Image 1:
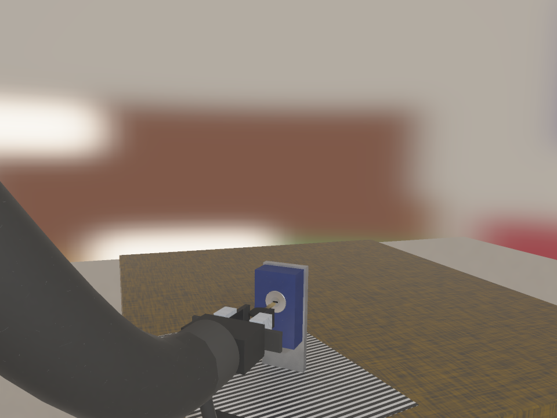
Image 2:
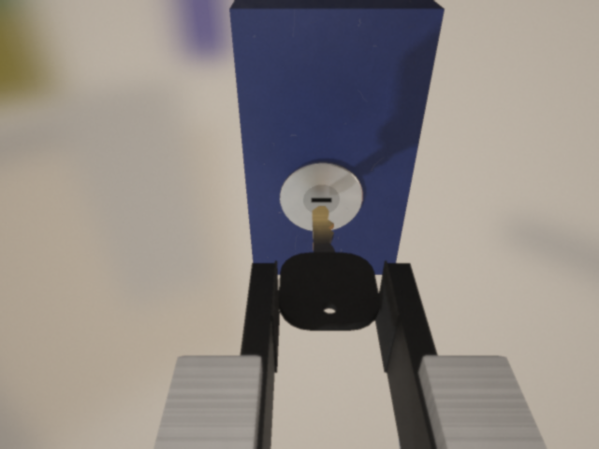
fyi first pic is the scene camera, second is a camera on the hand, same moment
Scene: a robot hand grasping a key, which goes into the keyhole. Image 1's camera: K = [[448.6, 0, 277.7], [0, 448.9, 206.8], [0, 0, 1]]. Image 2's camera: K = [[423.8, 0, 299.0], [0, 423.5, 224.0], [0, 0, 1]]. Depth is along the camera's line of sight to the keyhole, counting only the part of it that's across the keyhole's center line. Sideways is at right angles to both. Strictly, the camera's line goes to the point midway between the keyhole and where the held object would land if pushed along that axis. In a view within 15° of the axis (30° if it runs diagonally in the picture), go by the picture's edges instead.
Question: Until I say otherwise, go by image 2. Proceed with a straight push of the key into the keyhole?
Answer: Yes. It's lined up and straight, so push it straight in.
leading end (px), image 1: [273, 303]
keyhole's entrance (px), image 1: [275, 301]
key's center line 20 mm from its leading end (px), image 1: [267, 307]
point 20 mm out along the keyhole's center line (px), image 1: [269, 306]
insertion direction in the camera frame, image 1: [0.40, -0.11, 0.91]
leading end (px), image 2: [322, 207]
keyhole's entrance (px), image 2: [321, 200]
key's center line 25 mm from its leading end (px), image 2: [325, 254]
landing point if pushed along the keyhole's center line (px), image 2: [321, 200]
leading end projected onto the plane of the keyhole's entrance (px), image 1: [275, 301]
